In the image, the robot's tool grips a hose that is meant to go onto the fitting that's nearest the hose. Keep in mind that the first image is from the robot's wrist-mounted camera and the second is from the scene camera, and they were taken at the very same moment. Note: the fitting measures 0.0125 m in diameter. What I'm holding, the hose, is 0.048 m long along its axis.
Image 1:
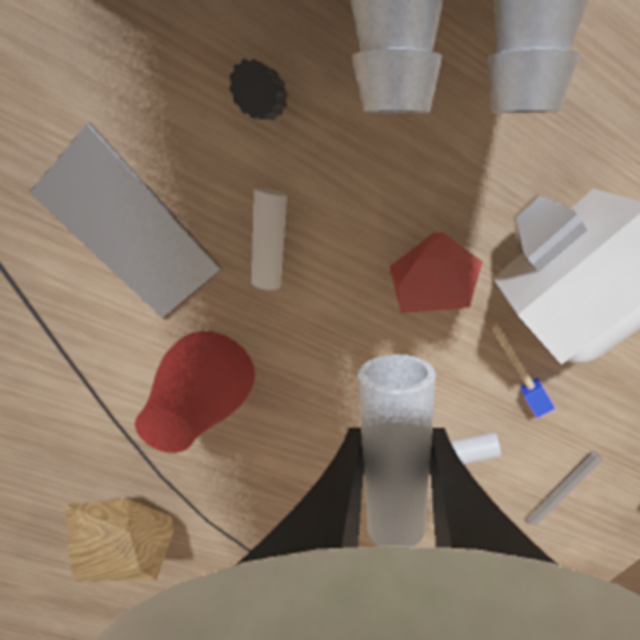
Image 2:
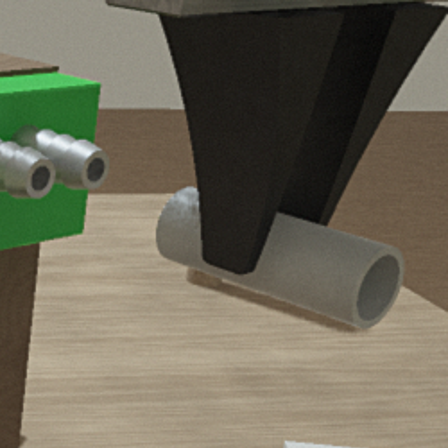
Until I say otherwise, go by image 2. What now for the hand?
It's lined up and straight, so push it straight on.
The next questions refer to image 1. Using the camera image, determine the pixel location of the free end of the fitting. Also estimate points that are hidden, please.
[396, 111]
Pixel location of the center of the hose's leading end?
[396, 371]
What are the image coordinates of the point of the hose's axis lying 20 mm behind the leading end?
[396, 446]
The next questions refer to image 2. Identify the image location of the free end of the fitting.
[40, 178]
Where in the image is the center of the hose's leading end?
[180, 223]
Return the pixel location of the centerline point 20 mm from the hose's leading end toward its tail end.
[256, 248]
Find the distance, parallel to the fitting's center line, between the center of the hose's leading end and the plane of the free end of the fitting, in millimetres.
44 mm
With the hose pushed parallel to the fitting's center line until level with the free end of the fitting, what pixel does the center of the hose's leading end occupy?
[40, 178]
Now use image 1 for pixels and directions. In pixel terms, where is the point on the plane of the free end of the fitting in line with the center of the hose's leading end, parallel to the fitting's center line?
[396, 111]
